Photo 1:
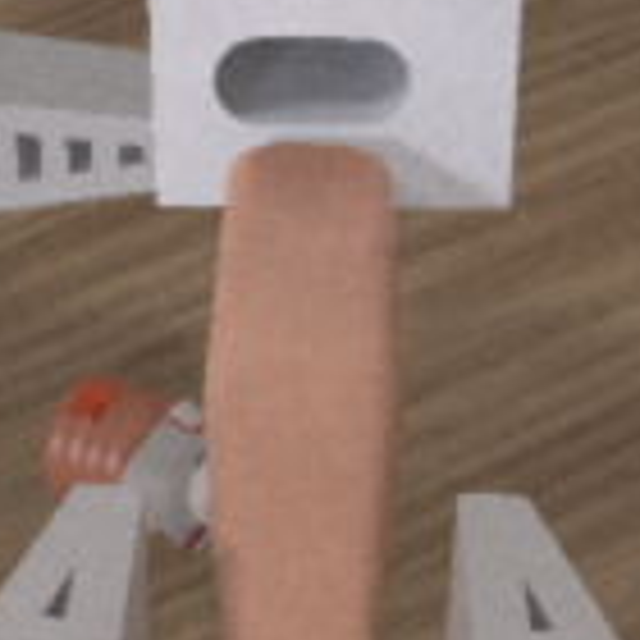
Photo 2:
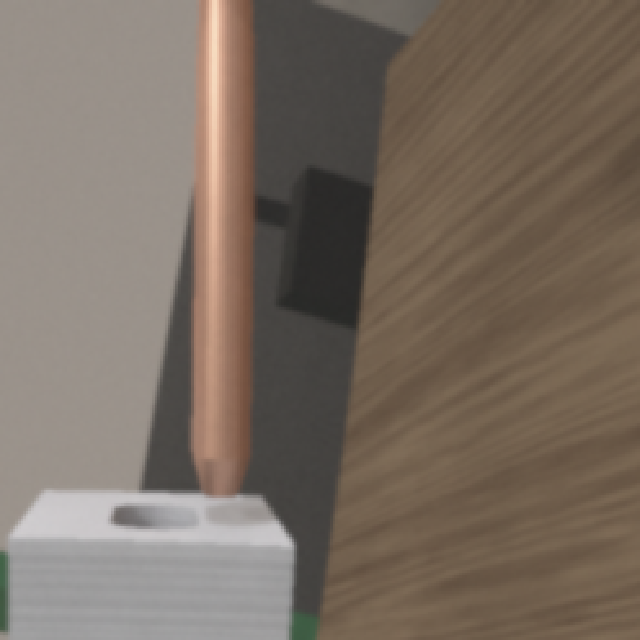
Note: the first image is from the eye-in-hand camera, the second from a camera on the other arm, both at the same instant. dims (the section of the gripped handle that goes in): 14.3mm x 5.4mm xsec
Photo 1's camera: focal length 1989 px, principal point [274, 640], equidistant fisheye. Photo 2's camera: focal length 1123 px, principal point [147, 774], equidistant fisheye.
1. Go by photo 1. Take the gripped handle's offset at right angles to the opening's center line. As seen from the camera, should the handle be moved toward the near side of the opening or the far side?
near
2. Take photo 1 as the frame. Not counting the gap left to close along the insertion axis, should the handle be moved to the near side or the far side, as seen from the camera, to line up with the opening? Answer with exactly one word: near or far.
near
